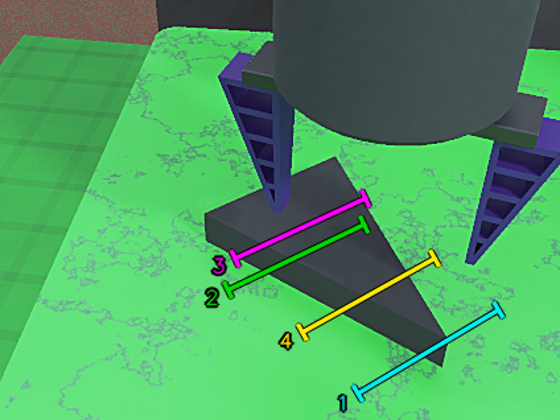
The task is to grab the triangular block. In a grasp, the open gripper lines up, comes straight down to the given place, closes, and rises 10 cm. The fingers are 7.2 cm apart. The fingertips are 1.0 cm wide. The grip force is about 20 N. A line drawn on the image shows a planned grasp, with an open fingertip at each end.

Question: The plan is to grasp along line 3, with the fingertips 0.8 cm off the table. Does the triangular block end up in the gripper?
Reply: Yes
